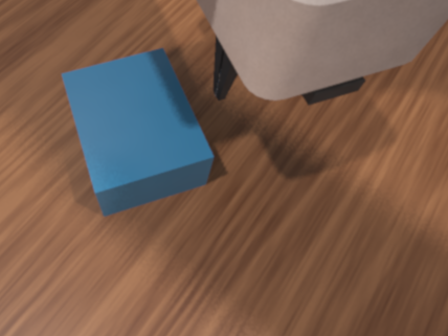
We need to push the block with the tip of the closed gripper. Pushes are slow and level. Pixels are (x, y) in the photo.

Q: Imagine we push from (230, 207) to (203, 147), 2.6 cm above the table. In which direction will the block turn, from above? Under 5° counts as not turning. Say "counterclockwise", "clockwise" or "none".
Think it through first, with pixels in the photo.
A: In the photo, it goes mostly up.
The center of mass is at (134, 129). Projected to the push's height, it's at (133, 118).
The push's line passes right of the center of mass.
Pushing up, right of the center of mass, turns it counterclockwise.
Answer: counterclockwise
